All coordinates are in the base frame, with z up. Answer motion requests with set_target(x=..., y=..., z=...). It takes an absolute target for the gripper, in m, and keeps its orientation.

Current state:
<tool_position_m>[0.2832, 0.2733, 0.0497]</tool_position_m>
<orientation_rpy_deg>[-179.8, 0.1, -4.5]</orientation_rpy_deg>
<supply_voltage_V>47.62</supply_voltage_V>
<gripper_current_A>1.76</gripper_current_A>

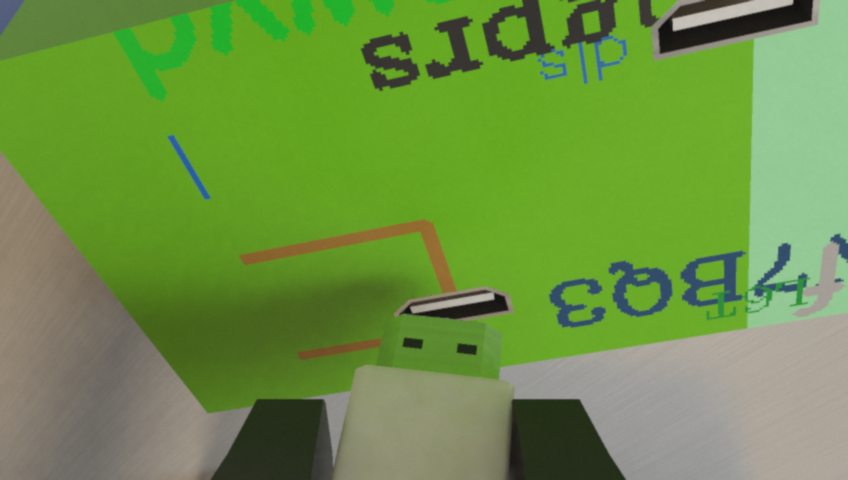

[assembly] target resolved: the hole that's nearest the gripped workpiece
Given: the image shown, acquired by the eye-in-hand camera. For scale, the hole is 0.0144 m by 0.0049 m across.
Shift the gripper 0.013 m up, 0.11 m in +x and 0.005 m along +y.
set_target(x=0.3932, y=0.2783, z=0.0627)
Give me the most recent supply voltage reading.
47.62 V
